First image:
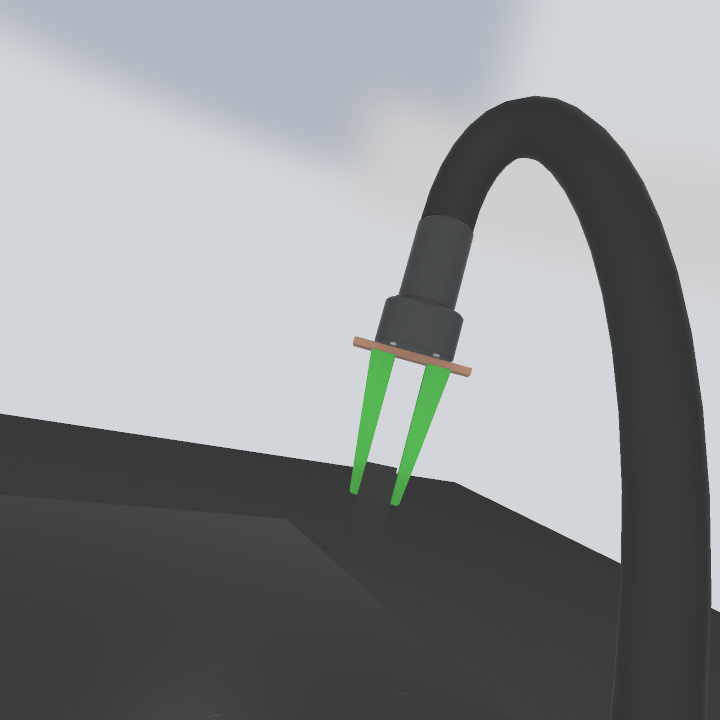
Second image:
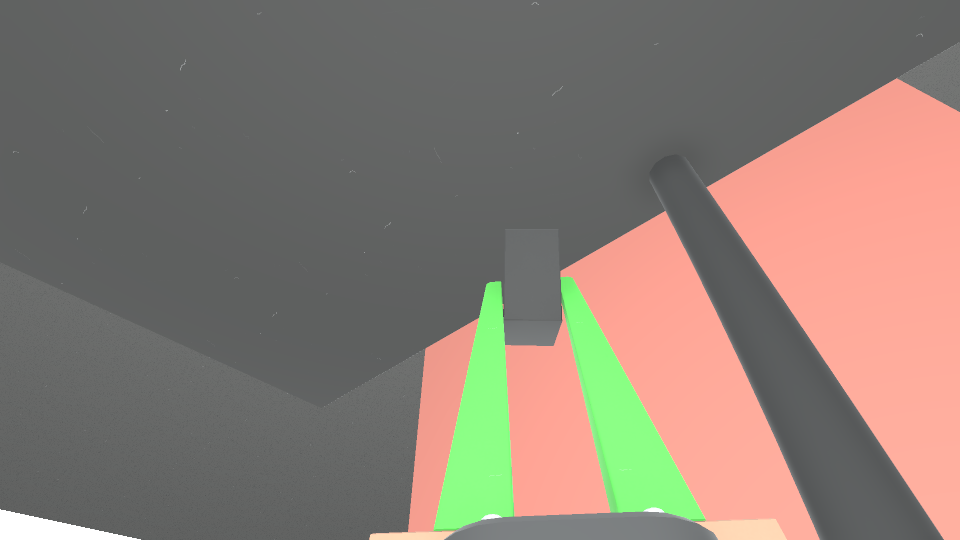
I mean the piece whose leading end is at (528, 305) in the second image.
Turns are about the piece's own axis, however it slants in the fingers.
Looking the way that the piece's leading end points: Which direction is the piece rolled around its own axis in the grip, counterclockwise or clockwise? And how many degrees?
clockwise, 5°
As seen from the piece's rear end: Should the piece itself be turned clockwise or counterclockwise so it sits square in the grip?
counterclockwise
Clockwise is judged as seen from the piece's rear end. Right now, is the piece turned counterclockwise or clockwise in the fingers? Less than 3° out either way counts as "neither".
clockwise
